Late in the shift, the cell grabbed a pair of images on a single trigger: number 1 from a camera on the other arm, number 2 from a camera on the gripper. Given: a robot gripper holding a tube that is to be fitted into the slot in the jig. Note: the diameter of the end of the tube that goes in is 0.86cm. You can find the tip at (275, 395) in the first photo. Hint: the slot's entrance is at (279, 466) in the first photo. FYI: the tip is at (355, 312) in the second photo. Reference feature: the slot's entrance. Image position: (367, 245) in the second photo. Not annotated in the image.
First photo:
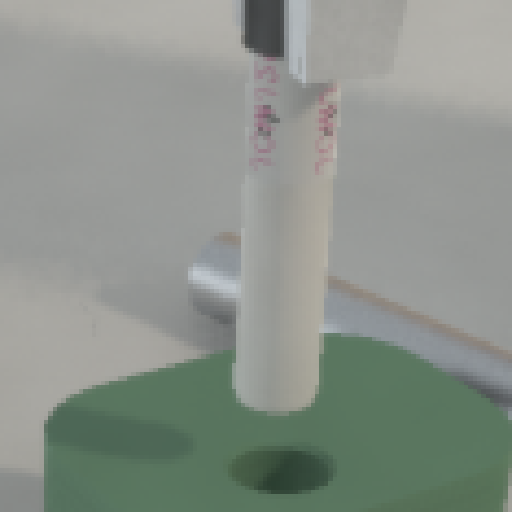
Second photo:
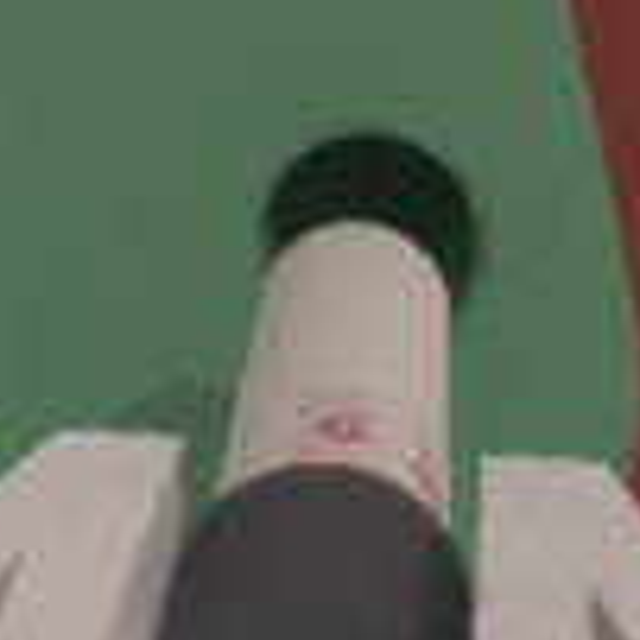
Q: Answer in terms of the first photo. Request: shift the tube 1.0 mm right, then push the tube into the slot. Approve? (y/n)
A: Yes. It's already straight, so go ahead.
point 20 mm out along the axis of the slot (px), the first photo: (291, 290)
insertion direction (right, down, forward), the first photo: [-0.01, 0.81, 0.59]
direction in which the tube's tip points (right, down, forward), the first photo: [0.00, 0.81, 0.59]
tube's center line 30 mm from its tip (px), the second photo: (328, 543)
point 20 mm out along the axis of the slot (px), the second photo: (354, 368)
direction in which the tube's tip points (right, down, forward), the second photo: [0.02, -0.02, 1.00]
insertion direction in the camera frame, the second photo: [0.02, -0.01, 1.00]
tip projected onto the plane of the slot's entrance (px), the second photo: (360, 264)
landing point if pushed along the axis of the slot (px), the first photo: (270, 465)
